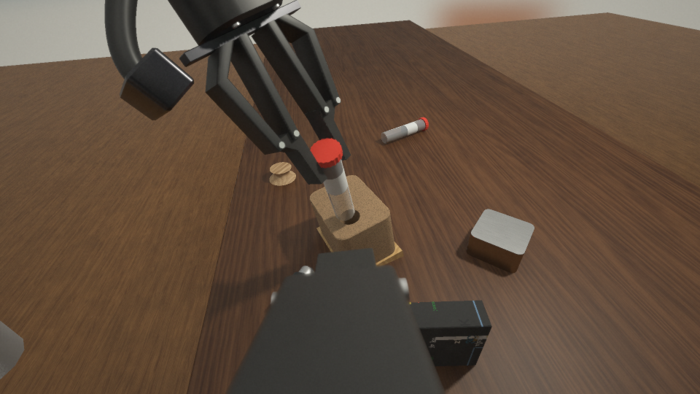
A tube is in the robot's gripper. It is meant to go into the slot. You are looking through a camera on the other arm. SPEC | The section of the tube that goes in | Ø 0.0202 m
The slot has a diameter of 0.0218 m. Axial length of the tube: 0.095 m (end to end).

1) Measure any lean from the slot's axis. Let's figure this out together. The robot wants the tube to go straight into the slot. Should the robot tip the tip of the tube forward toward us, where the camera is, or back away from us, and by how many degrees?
Forward toward us, 14.2 degrees.

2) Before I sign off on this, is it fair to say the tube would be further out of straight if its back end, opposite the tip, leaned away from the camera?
No
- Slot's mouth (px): (349, 216)
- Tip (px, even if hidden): (344, 212)
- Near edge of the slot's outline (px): (351, 224)
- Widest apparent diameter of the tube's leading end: 18 px
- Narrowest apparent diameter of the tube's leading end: 15 px
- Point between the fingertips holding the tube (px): (329, 169)
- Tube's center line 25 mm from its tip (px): (340, 199)
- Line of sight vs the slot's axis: 45.1 degrees
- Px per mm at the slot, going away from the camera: 0.7
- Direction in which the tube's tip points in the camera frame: [0.15, 0.55, 0.82]
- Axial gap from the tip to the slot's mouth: 10 mm
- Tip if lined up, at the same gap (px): (347, 210)
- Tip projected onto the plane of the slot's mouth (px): (346, 219)
